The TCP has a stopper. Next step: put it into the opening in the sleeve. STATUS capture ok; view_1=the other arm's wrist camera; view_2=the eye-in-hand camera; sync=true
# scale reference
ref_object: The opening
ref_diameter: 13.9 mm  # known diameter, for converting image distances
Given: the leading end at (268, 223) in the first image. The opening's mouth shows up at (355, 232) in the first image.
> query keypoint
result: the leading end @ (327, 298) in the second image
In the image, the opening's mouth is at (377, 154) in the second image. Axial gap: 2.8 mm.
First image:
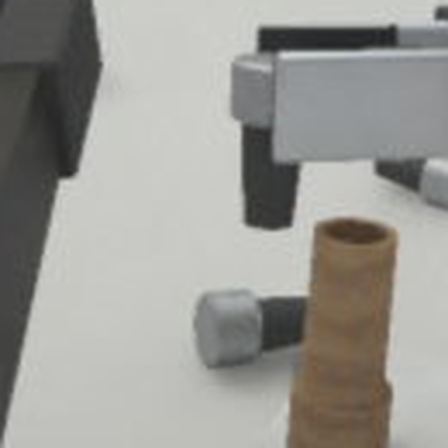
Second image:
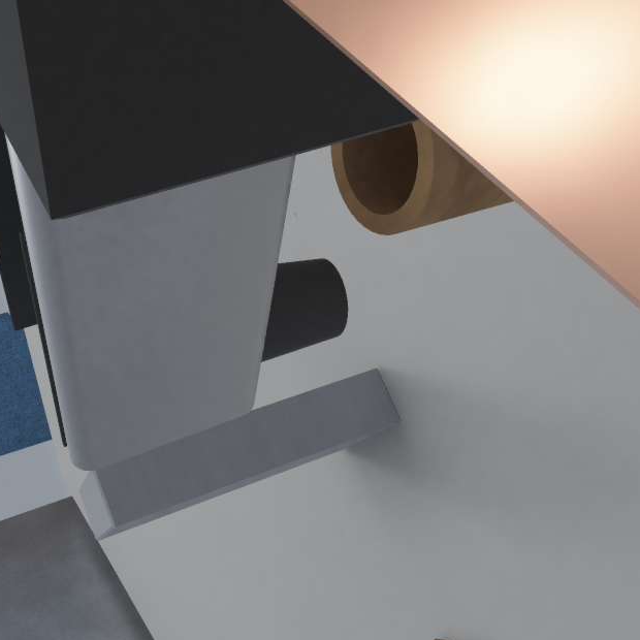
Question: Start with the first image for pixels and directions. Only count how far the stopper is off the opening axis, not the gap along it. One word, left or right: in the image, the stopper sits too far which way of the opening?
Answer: left
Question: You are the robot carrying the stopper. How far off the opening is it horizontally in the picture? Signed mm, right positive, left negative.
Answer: -19.1 mm
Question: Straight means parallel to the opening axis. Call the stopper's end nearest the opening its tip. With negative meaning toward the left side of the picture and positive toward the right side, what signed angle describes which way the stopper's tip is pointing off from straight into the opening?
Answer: +2°
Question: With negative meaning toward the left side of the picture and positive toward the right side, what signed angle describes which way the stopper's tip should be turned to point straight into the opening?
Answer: -2°
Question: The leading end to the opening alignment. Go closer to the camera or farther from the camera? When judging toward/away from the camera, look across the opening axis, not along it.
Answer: farther
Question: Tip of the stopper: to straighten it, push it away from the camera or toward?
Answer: Away
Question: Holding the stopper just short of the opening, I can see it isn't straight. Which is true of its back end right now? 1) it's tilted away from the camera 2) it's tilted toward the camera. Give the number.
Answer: 1
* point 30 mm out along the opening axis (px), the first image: (367, 99)
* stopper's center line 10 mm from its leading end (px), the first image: (270, 177)
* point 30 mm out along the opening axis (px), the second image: (137, 211)
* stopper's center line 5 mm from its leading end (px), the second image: (293, 305)
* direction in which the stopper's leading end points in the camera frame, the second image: [0.95, -0.23, 0.22]
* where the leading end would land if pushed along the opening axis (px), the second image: (344, 293)
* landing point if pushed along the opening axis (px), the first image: (267, 235)
